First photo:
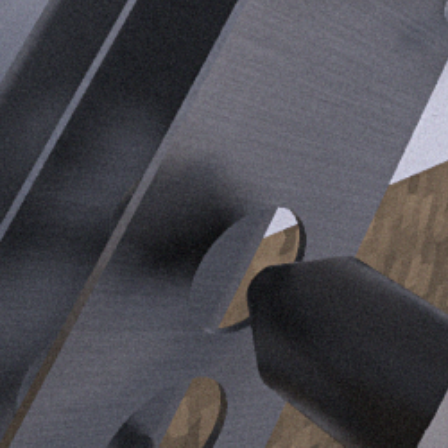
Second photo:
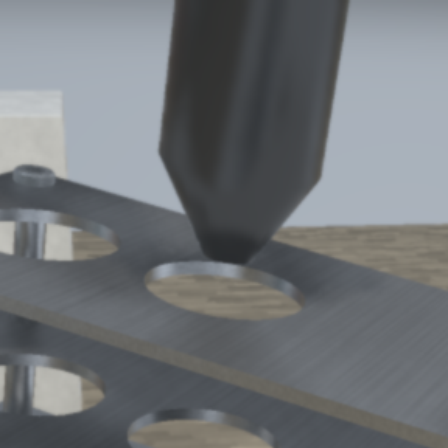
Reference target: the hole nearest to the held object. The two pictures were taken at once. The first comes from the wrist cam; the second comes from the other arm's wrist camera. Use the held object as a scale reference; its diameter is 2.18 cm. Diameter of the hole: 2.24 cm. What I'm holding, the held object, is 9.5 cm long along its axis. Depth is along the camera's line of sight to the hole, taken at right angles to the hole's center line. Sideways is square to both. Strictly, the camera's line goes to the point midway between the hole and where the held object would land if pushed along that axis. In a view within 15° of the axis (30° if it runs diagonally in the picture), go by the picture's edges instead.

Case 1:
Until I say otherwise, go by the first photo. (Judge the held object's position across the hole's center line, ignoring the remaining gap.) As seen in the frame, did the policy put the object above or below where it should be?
Below
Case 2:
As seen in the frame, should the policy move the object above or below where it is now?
Above
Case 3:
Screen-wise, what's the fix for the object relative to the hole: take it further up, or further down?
Take it further up on the screen.
